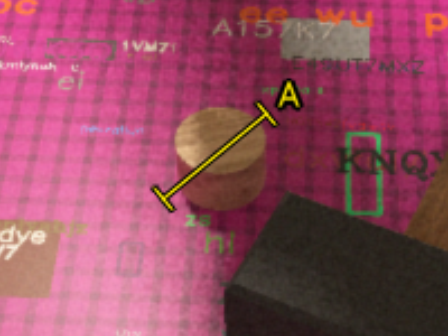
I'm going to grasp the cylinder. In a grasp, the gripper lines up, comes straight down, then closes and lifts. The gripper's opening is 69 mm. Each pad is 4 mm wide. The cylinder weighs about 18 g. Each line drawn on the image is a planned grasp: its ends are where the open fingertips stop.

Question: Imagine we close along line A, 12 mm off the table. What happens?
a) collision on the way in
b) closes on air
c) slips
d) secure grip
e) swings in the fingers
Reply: d
